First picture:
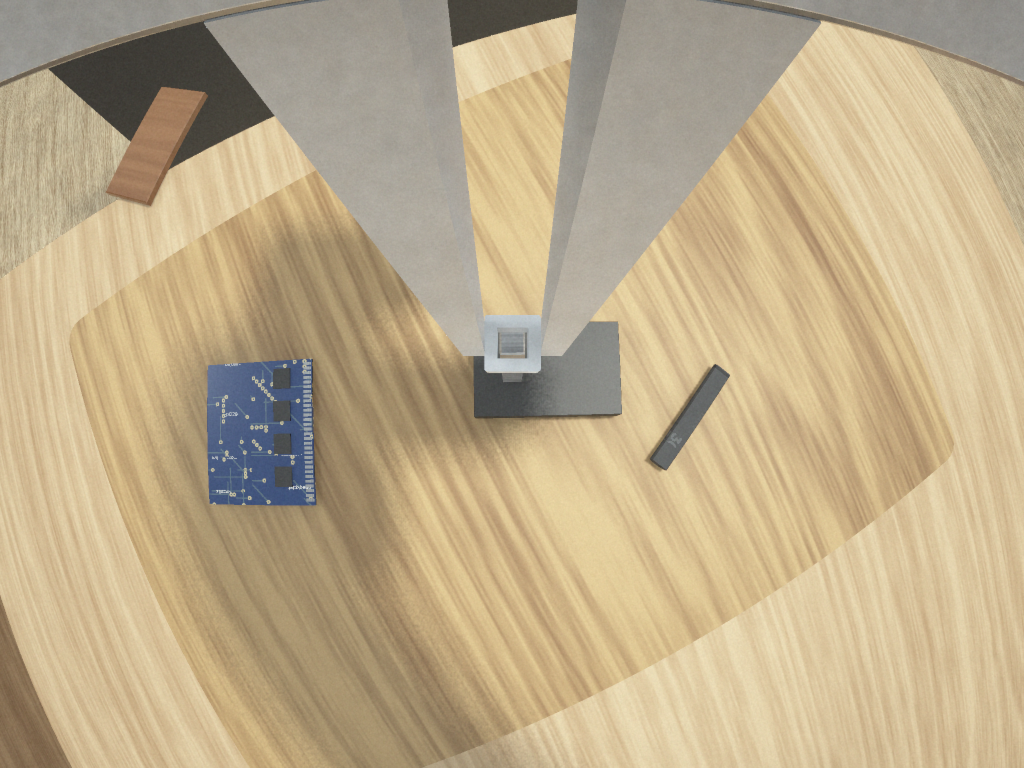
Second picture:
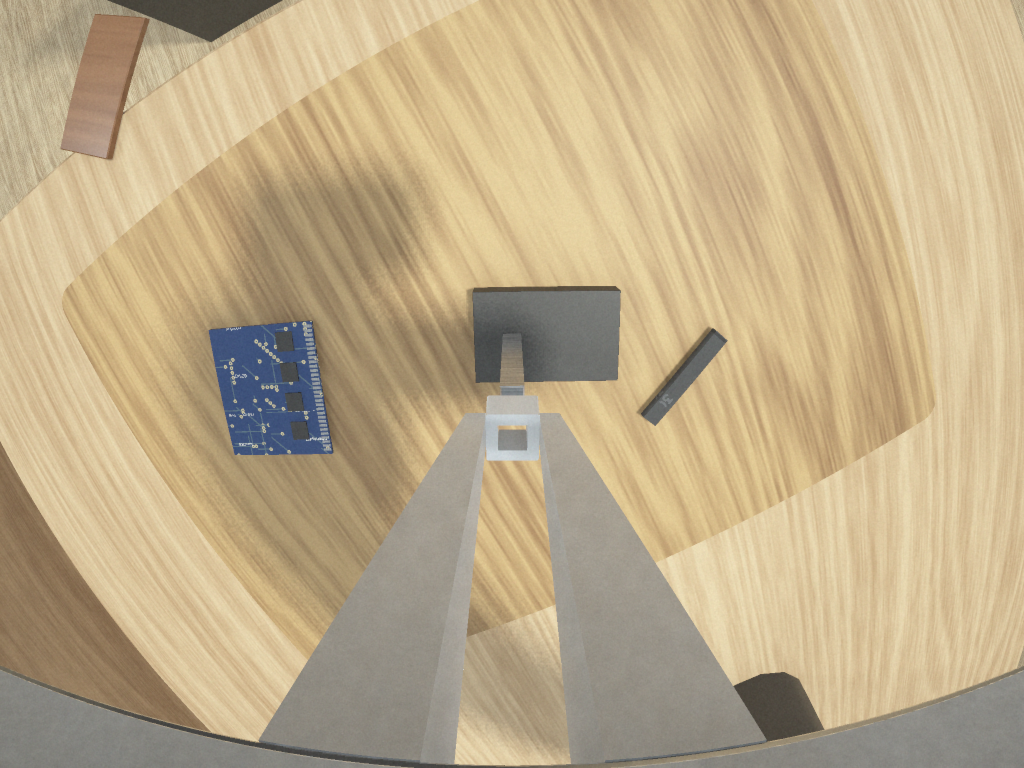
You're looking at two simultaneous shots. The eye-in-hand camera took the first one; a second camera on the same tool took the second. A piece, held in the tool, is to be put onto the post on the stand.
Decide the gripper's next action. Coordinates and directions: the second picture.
Swing the piece's back end 6.0° towards the camera, pivoting on its leading end. Shift the piece 3 mm towards the camera. Then push it straight on.
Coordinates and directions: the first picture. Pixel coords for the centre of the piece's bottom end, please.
(512, 346)
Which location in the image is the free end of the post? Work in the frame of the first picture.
(512, 342)
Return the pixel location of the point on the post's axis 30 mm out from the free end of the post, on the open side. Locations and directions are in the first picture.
(512, 317)
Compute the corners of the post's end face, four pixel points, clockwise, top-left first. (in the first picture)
(501, 331), (523, 331), (523, 352), (501, 352)
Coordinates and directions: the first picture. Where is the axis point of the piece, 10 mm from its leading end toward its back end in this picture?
(512, 343)
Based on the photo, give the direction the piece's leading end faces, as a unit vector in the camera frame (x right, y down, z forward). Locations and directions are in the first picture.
[0.00, 0.02, 1.00]
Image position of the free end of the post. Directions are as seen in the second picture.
(512, 398)
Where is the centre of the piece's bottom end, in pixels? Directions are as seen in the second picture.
(512, 417)
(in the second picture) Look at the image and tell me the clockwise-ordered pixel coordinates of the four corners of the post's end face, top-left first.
(501, 388), (522, 387), (523, 407), (501, 408)
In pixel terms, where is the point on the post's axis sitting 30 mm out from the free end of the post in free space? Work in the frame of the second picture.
(512, 441)
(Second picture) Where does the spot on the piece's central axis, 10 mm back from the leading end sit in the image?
(512, 435)
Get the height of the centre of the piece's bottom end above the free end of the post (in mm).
8
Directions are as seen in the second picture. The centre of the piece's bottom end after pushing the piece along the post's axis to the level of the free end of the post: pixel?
(512, 407)
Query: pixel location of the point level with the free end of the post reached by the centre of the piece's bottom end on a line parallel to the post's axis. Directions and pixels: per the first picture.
(512, 351)
